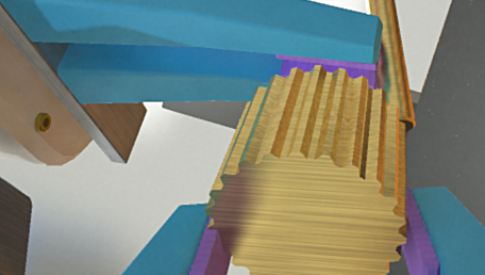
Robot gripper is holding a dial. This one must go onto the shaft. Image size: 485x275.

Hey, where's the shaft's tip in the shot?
(399,127)
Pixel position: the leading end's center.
(323,137)
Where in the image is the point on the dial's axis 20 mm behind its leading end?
(306,219)
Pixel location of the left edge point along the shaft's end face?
(384,128)
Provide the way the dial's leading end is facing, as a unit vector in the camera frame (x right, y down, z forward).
[0.12, -0.58, 0.81]
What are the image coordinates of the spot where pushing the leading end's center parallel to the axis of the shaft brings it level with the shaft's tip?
(319,85)
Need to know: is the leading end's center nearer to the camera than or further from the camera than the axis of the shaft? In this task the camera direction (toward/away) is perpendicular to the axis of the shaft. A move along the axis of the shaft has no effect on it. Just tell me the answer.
nearer
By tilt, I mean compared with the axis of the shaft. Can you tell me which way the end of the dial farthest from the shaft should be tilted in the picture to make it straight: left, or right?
Right
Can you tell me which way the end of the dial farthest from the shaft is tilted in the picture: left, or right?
Left
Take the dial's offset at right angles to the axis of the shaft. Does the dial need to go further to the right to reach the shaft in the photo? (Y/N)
Y
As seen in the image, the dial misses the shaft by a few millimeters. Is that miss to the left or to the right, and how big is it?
To the left, 14.9 mm
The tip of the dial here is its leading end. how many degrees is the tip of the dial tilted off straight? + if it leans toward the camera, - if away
-25°
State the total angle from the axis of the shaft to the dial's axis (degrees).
26°
